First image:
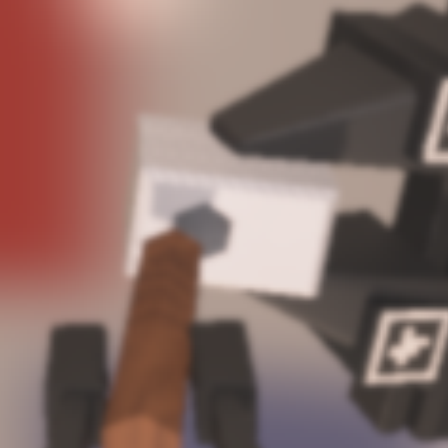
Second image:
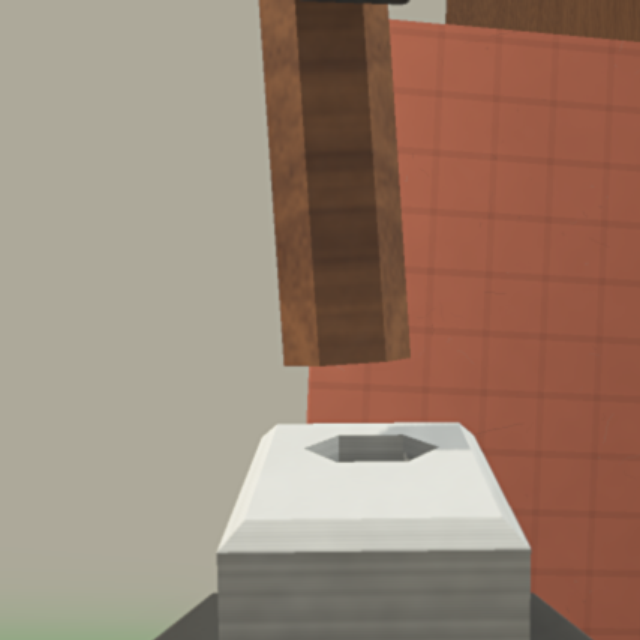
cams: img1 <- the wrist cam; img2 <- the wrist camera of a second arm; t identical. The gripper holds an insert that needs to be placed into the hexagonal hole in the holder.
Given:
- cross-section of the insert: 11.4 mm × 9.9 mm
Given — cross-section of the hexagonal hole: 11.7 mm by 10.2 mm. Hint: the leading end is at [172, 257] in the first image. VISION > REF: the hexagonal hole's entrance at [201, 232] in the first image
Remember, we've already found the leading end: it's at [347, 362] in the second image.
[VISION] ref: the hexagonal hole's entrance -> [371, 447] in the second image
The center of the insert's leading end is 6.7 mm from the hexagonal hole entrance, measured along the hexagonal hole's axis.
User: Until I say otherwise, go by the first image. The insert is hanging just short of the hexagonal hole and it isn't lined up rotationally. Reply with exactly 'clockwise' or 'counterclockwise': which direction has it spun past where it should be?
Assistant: counterclockwise
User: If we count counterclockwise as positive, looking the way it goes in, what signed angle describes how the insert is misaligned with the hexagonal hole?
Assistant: 6°
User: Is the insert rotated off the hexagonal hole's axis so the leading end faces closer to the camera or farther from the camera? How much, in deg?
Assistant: closer, 2°
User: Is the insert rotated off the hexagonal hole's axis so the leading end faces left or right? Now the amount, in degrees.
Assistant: right, 7°
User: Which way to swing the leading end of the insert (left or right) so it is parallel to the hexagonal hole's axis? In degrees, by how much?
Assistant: left, 7°
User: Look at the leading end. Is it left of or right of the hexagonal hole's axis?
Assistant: left
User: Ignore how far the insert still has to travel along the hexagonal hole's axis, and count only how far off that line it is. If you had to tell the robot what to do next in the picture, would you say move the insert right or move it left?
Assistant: I'd say move it right.
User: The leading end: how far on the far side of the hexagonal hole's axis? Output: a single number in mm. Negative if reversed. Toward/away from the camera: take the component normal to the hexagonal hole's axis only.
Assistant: 0.7
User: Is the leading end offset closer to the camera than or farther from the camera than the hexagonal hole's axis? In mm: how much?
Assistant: farther, 0.7 mm
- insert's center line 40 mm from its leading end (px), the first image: [149, 398]
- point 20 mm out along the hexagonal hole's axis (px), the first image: [209, 287]
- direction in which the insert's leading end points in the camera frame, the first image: [0.14, -0.41, 0.90]
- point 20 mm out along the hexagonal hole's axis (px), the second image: [370, 211]
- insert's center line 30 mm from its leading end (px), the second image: [325, 23]
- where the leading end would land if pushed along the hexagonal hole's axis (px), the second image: [348, 435]
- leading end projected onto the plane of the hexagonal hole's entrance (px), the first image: [170, 239]
